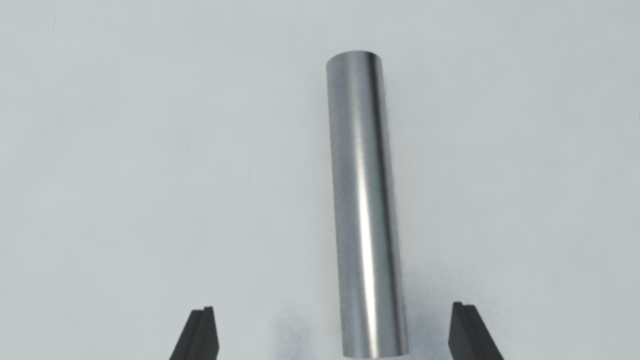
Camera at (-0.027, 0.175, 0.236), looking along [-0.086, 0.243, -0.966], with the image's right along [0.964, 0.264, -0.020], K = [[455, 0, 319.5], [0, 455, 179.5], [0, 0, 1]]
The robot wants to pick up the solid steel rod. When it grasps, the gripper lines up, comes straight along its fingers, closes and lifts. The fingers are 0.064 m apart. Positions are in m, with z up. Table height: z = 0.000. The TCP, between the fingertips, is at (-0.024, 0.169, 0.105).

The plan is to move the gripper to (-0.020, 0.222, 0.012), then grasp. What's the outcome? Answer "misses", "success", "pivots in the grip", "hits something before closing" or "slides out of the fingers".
success

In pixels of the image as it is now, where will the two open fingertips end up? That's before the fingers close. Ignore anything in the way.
(302, 213) and (430, 210)

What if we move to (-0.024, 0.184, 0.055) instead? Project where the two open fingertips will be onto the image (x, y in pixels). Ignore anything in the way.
(259, 282) and (424, 279)

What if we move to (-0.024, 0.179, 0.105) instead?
(227, 291) and (456, 287)
